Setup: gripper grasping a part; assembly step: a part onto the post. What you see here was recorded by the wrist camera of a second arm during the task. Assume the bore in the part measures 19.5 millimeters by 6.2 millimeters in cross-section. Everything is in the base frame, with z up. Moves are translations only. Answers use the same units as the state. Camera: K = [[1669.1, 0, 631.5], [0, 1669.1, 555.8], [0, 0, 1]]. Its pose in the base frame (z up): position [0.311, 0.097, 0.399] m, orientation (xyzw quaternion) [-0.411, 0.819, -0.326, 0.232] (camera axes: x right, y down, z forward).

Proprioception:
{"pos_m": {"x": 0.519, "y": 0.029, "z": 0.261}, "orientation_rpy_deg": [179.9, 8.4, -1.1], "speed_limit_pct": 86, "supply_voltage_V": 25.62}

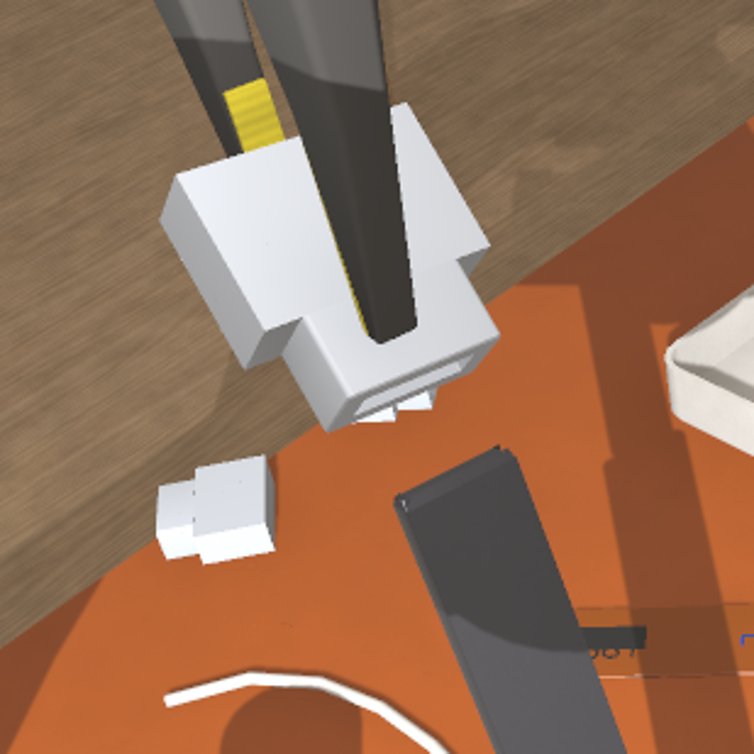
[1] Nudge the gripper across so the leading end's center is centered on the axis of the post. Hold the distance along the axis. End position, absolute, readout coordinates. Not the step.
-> {"x": 0.517, "y": 0.029, "z": 0.262}
